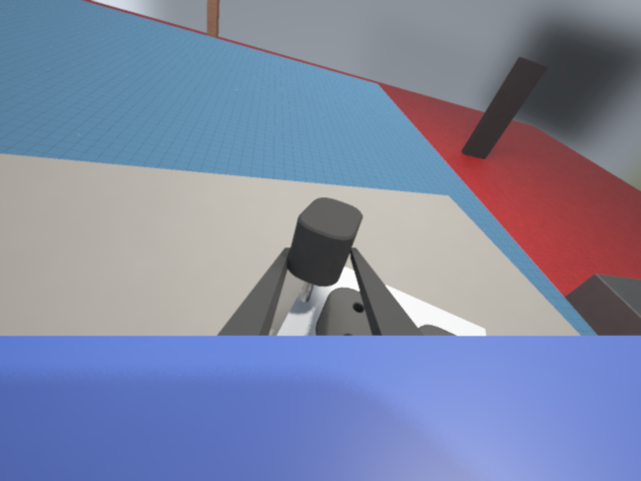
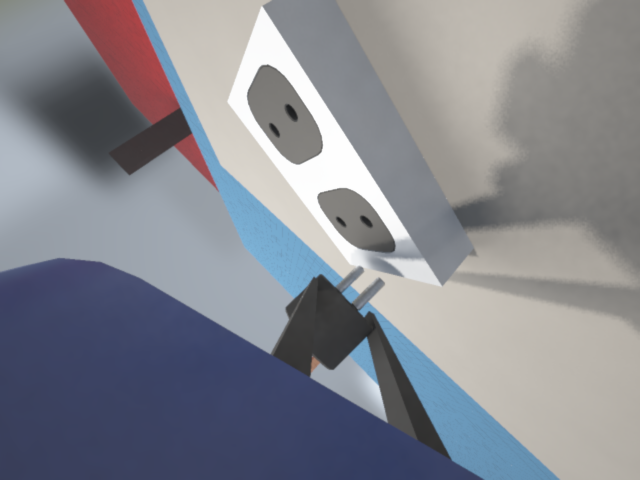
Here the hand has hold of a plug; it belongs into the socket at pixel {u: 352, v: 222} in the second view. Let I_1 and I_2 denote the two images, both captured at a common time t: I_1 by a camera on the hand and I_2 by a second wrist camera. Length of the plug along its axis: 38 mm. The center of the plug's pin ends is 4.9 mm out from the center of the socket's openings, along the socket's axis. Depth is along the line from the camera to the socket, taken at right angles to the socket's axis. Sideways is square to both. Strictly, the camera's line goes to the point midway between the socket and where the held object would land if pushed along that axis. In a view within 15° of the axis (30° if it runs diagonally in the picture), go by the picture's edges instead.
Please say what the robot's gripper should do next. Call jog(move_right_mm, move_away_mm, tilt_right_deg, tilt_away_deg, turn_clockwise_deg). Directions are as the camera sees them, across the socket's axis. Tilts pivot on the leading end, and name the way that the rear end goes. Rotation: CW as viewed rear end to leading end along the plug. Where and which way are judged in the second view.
jog(-20.1, -14.7, 2, -12, 0)
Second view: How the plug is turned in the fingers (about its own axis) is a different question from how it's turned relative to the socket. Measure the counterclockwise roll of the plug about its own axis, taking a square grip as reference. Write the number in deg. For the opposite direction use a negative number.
-16
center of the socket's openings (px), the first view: (354, 322)
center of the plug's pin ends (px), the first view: (310, 287)
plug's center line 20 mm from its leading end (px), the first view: (321, 252)
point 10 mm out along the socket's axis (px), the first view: (361, 310)
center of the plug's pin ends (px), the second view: (371, 273)
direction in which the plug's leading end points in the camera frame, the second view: [0.72, -0.68, 0.09]
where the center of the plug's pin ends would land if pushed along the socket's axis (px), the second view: (378, 265)
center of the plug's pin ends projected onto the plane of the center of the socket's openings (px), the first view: (308, 294)
